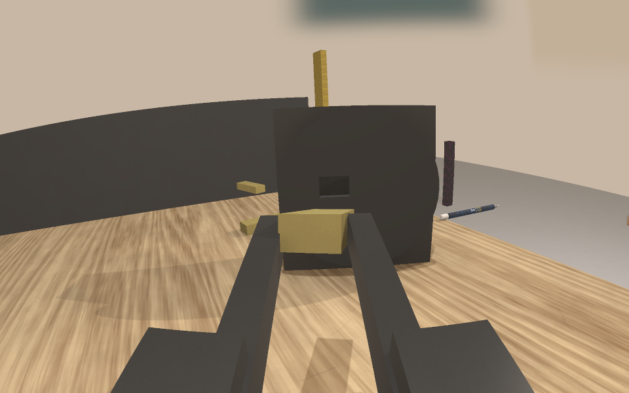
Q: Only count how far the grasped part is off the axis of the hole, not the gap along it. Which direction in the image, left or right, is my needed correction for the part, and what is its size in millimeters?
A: Right, 6.0 mm
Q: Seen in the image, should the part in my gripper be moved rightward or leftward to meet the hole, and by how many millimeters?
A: Rightward, 6.0 mm
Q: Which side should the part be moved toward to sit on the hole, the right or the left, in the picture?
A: right
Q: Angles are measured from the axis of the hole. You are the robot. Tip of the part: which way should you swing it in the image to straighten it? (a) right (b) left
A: b
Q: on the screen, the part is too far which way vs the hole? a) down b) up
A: b
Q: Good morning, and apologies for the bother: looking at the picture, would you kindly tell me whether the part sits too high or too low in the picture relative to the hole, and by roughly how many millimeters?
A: Too high, by 2.5 mm
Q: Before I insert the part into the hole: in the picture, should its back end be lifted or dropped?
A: Dropped
